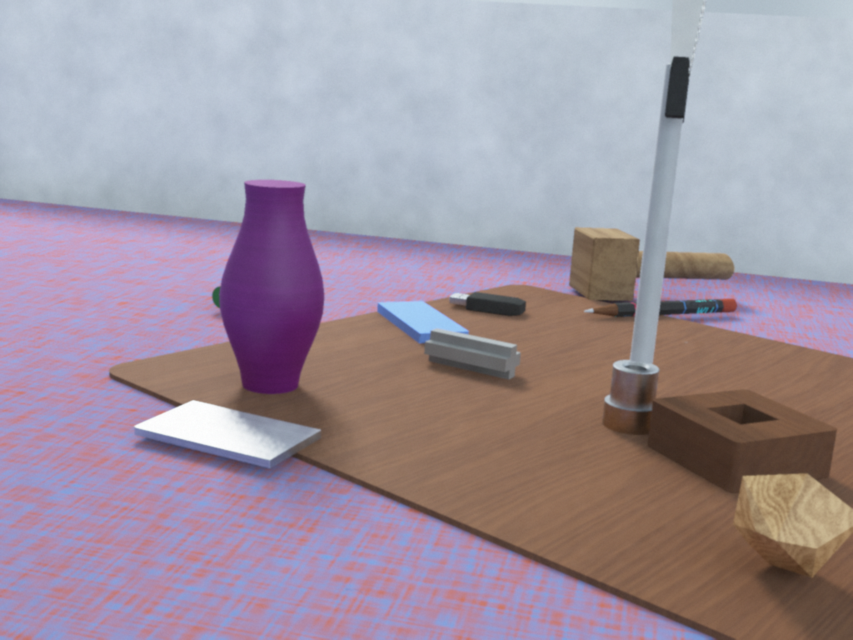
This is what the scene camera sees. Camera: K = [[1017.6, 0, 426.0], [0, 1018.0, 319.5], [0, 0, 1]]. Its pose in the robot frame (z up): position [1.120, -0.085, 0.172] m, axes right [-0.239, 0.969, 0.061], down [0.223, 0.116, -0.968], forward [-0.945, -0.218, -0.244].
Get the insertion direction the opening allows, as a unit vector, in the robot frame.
[0.00, 0.00, -1.00]

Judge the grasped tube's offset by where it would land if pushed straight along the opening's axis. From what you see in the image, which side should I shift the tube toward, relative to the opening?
The left

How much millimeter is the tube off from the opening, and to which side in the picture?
1.9 mm to the right

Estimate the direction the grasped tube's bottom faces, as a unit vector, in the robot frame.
[0.16, 0.00, -0.99]

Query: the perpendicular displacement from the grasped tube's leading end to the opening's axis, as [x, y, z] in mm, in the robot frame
[-0.1, -1.9, 0.0]

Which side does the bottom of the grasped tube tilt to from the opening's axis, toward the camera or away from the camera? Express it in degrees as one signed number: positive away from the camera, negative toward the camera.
-9
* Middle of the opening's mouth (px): (636, 366)
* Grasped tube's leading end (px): (641, 361)
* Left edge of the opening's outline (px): (624, 364)
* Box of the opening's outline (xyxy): [624, 362, 648, 369]
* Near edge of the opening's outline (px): (635, 369)
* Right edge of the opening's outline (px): (648, 367)
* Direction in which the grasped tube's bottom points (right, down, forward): [-0.10, 0.99, 0.09]
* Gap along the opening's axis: 2.3 mm
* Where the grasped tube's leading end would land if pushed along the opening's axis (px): (640, 366)
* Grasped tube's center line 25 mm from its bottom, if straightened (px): (647, 305)
